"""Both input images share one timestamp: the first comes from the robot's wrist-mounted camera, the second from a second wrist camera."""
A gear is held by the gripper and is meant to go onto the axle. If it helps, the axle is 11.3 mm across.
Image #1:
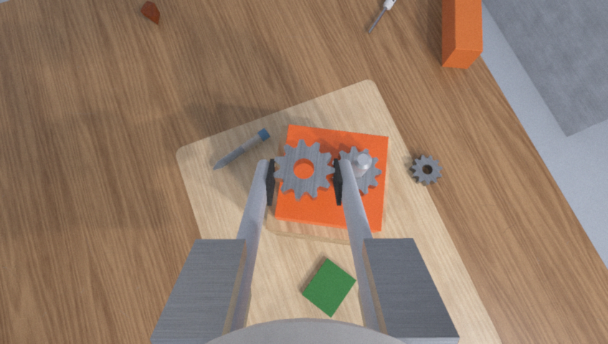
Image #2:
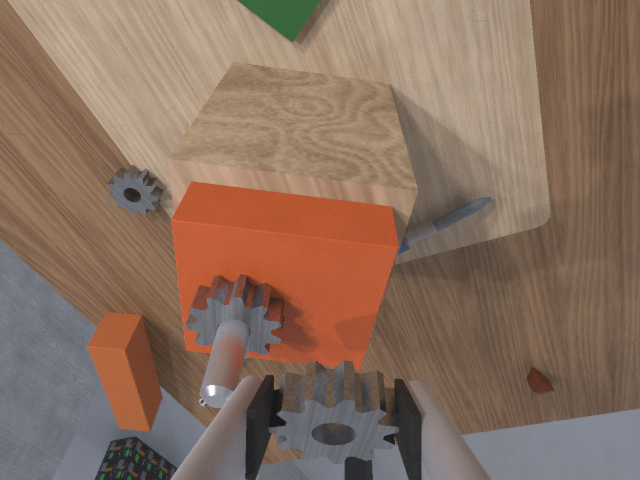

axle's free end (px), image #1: (363, 159)
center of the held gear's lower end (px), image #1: (303, 173)
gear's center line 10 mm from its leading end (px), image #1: (303, 169)
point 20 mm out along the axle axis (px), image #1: (369, 149)
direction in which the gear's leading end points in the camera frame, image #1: [0.00, 0.23, 0.97]
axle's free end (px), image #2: (216, 401)
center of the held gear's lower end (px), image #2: (334, 396)
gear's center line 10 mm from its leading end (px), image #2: (333, 430)
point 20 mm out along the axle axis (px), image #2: (199, 471)
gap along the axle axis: 2.2 mm
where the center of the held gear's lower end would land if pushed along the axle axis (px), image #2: (334, 389)
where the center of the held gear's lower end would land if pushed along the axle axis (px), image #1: (303, 174)

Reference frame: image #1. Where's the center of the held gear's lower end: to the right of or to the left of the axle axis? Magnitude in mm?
30.8 mm left

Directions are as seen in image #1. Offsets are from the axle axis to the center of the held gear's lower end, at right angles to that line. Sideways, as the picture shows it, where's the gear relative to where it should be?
Too far left

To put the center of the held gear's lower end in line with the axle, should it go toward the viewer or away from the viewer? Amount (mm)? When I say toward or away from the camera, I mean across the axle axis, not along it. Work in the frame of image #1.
20.5 mm away

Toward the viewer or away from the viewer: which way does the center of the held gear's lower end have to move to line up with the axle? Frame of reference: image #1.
away

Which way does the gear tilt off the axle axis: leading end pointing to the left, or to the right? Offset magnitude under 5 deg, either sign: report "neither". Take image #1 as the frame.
neither
